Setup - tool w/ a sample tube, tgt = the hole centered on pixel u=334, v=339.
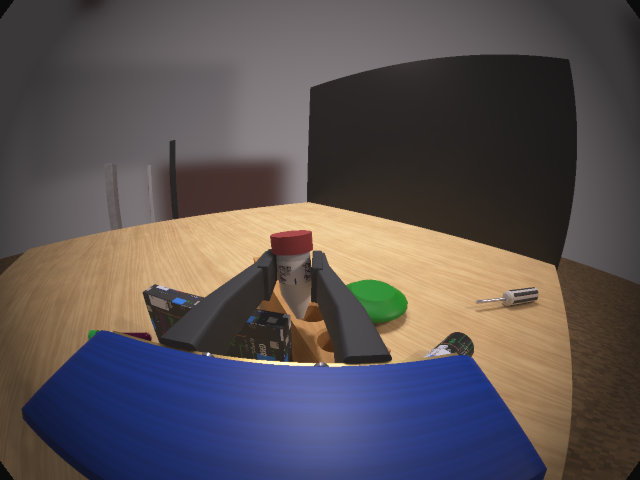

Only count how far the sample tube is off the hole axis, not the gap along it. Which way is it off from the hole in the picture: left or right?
Left
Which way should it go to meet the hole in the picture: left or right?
Right
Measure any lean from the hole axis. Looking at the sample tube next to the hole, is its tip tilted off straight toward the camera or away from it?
Its tip is tilted off toward the camera.
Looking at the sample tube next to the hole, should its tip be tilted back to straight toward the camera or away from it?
Its tip should be tilted back away from the camera.
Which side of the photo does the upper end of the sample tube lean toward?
The left.
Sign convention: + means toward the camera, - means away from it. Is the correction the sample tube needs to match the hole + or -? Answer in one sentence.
The correction is +.
